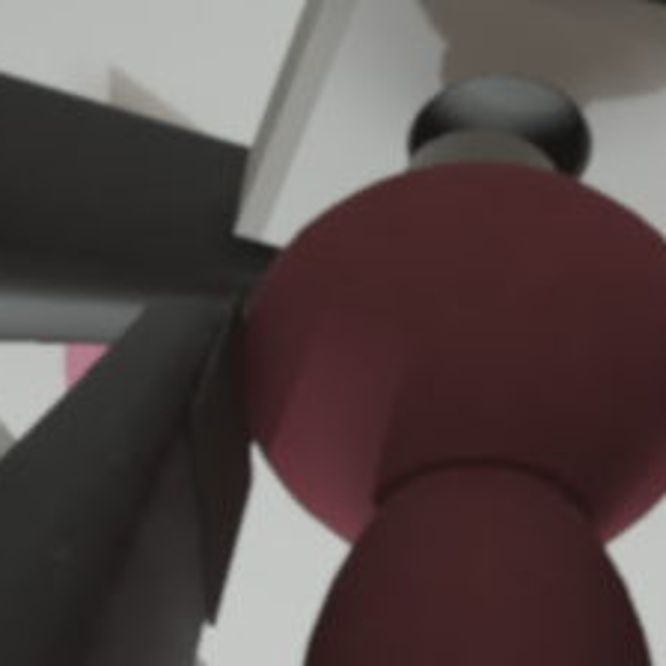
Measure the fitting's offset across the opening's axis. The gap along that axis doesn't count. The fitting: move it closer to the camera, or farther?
Farther

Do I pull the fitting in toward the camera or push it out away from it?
Push it out away from the camera, 1.6 mm.

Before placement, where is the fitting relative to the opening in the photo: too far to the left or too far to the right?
It's too far to the left.
